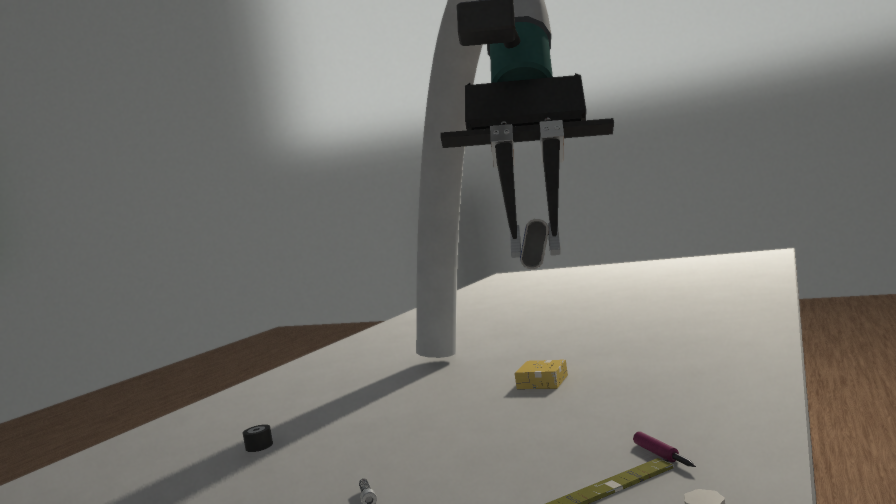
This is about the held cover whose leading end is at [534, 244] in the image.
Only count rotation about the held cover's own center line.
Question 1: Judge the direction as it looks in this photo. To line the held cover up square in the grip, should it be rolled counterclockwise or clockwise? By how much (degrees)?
14 degrees counterclockwise
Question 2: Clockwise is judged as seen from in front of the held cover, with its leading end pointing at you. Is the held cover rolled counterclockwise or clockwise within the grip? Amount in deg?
14 degrees clockwise
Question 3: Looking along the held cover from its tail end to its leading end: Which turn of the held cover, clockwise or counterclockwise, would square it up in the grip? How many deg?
14 degrees clockwise
